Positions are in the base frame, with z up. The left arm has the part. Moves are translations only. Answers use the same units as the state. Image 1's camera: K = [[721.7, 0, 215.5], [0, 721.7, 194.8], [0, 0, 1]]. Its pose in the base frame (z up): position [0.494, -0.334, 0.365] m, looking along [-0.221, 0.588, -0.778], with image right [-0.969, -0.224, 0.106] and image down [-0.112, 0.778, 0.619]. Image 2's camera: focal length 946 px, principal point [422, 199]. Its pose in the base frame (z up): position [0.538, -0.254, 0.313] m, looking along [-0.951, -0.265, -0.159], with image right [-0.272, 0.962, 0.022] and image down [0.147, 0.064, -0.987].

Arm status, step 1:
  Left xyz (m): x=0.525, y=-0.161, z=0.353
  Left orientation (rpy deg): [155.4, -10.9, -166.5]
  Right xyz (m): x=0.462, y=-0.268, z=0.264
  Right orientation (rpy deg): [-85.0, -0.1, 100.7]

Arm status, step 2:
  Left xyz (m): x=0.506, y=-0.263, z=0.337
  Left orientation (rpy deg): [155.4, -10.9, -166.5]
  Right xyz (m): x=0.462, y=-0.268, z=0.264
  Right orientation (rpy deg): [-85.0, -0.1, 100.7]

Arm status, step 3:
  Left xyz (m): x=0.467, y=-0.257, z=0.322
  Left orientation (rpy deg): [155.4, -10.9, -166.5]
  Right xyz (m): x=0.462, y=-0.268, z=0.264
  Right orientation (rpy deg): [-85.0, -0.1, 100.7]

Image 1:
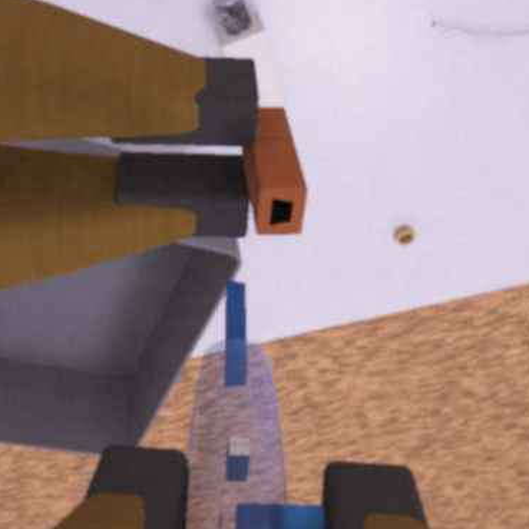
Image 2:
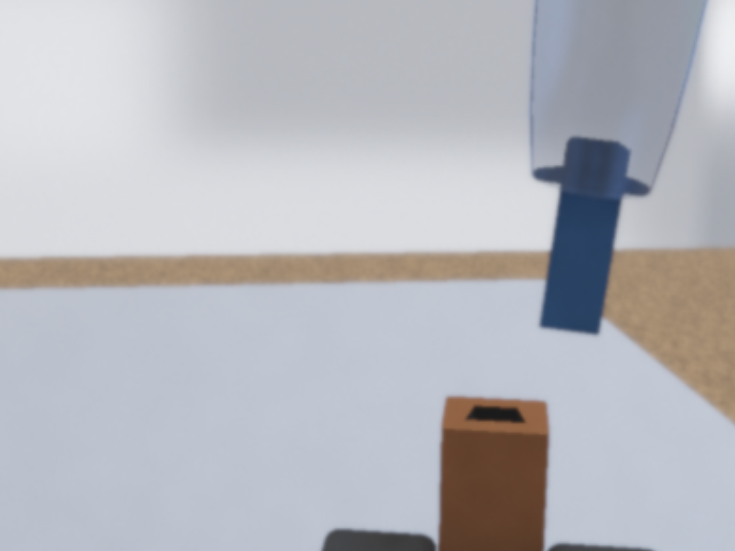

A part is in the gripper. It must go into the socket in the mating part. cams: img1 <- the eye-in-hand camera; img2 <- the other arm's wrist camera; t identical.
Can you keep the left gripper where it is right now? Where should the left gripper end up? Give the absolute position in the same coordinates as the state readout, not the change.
x=0.467, y=-0.257, z=0.322

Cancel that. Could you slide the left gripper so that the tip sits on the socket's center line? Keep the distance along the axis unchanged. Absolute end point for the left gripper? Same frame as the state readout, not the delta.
x=0.460, y=-0.264, z=0.322

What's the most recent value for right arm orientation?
[-85.0, -0.1, 100.7]

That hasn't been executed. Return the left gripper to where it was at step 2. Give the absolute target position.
x=0.506, y=-0.263, z=0.337
